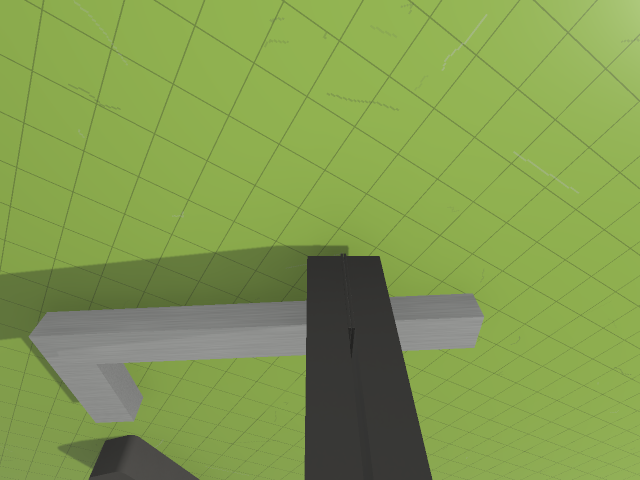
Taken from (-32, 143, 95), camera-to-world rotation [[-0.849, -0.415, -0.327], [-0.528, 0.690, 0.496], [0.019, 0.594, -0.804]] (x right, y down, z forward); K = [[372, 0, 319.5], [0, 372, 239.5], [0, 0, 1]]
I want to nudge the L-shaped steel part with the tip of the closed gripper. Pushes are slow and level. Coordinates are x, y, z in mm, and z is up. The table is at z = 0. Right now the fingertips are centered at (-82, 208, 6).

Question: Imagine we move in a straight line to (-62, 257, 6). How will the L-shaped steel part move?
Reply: It slides, and turns clockwise by about 5° (seen from above).

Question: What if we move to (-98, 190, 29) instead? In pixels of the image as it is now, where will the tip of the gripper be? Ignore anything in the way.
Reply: (435, 318)

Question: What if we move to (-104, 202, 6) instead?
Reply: (406, 292)
